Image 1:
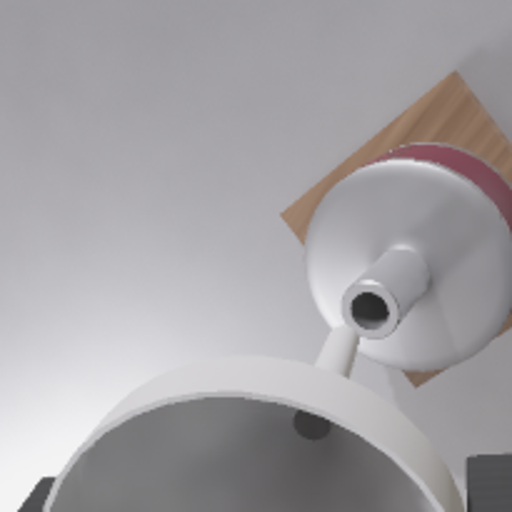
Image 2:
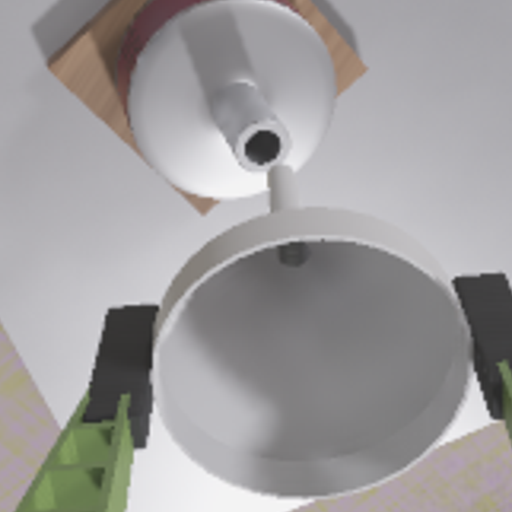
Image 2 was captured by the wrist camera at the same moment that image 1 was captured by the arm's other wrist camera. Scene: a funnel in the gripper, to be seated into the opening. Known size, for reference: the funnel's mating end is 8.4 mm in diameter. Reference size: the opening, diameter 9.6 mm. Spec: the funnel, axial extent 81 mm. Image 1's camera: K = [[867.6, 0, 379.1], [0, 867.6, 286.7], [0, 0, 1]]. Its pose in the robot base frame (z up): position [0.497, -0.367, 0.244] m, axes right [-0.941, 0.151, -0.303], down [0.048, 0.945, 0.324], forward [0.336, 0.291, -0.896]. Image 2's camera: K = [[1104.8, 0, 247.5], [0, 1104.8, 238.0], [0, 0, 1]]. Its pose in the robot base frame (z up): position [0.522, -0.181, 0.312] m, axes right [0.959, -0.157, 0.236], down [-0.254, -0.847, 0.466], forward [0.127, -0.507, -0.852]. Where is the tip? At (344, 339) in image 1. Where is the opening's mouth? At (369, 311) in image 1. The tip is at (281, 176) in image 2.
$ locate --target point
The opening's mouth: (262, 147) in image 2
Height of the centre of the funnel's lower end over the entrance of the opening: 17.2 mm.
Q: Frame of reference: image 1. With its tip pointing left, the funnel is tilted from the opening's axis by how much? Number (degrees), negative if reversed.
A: 11

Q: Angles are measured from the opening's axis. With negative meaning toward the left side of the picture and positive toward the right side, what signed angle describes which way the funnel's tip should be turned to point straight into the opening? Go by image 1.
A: +11°

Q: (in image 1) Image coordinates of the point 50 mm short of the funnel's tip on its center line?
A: (297, 461)

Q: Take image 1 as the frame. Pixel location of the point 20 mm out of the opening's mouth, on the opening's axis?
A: (340, 344)

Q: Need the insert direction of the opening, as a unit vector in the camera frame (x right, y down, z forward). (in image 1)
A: [0.30, -0.32, 0.90]

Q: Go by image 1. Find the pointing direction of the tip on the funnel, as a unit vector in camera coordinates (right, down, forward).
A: [0.11, -0.34, 0.93]

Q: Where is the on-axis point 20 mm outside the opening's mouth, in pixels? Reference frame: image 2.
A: (283, 181)

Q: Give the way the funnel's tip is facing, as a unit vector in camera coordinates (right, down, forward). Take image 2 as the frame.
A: [-0.04, -0.48, 0.88]

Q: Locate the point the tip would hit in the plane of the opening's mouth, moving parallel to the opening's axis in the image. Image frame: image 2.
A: (263, 147)

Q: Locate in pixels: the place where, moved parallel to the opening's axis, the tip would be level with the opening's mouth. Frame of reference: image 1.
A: (369, 311)
